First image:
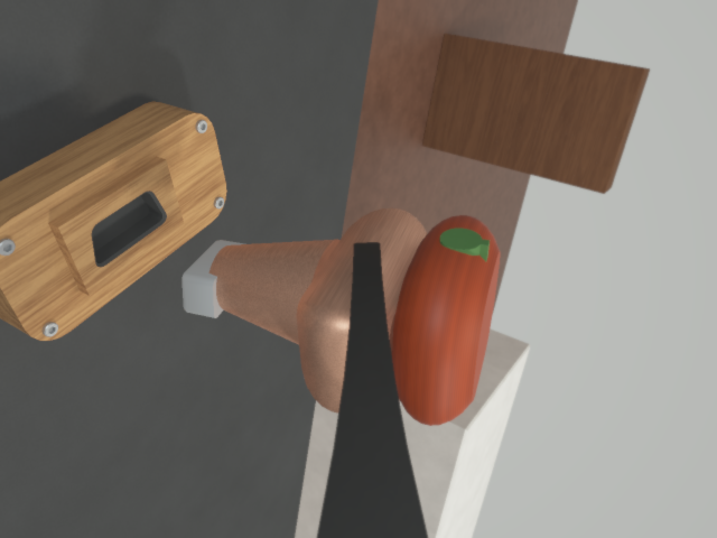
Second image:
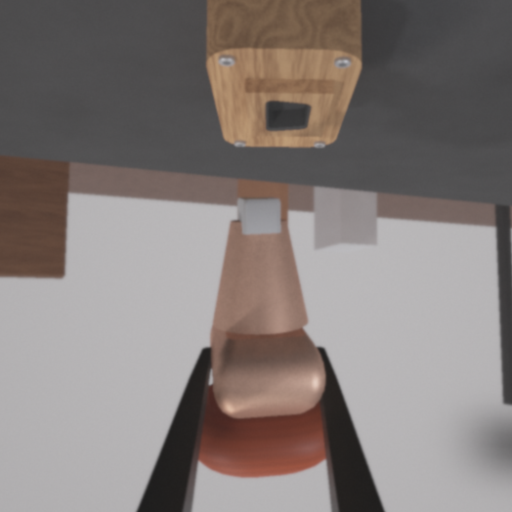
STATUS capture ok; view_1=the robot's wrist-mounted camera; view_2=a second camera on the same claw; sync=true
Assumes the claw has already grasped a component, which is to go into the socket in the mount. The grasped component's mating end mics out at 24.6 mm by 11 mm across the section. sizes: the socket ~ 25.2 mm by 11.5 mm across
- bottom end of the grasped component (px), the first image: (203, 272)
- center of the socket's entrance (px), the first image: (128, 226)
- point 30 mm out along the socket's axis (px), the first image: (206, 259)
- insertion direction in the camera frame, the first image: [-0.85, -0.32, 0.42]
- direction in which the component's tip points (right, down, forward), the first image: [-0.95, -0.16, 0.27]
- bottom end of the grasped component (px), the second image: (258, 198)
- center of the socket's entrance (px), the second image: (287, 117)
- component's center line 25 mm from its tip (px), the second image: (259, 280)
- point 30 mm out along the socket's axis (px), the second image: (287, 215)
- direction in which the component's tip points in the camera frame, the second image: [-0.01, -0.99, -0.13]
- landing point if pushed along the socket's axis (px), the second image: (258, 119)
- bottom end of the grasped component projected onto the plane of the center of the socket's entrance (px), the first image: (143, 245)
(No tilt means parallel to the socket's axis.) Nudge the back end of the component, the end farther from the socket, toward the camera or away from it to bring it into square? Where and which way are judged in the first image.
Toward the camera
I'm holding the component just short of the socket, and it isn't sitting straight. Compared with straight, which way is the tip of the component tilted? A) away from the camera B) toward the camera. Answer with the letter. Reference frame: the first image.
B
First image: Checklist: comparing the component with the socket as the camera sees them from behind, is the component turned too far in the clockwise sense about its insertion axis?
Yes
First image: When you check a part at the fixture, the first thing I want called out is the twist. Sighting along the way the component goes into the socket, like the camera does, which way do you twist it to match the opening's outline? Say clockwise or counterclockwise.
counterclockwise
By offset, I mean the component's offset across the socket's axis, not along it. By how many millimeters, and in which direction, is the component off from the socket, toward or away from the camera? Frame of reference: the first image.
8.3 mm away from the camera
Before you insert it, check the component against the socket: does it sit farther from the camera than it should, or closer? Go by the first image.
Farther
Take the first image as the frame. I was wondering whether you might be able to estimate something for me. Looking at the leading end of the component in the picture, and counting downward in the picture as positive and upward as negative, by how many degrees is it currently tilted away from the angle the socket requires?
+11°
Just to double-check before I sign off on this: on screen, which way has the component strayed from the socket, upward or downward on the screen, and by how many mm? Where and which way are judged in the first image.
Downward, 3.5 mm
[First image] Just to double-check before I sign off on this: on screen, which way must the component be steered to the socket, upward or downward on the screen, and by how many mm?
Upward, 3.5 mm
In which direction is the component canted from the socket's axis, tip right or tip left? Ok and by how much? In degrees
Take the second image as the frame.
1 degree left
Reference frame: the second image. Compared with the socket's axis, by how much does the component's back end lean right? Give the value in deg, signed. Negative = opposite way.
1
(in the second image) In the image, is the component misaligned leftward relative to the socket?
Yes
